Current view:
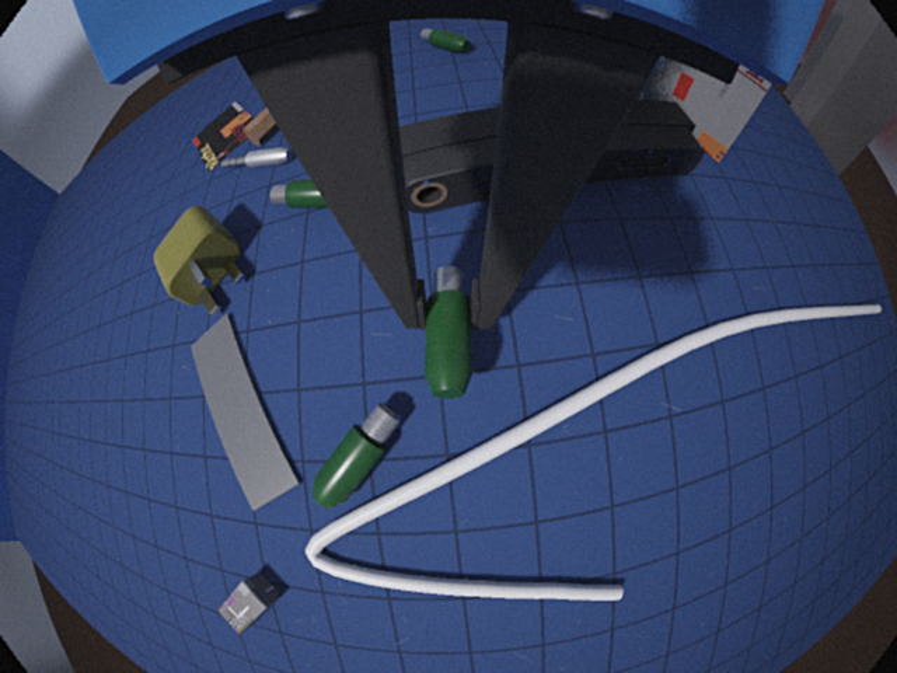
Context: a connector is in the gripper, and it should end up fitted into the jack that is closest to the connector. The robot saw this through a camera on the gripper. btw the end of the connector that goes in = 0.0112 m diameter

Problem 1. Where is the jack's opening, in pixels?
(429, 195)

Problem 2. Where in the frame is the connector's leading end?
(448, 271)

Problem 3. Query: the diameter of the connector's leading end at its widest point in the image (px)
20 px

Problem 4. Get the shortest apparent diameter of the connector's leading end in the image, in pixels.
12 px

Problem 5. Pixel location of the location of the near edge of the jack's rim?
(427, 186)

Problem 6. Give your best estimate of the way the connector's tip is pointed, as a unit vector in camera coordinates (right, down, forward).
[0.00, -0.90, 0.44]

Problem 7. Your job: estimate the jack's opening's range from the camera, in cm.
15.3 cm

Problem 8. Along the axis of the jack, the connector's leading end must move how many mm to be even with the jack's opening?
40.3 mm

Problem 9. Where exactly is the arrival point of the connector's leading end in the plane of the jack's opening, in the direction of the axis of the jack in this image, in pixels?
(429, 193)

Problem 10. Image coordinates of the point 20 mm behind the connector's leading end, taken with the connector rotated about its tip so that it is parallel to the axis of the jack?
(460, 319)

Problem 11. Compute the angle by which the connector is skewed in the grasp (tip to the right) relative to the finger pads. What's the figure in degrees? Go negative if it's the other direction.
0

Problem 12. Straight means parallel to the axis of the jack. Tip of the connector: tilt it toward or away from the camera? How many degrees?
Toward, 12°

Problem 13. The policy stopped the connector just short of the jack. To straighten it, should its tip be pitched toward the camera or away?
Its tip should be pitched toward the camera.

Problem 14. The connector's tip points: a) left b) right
b

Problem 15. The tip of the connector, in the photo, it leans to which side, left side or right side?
right

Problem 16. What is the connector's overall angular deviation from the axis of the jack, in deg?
16°
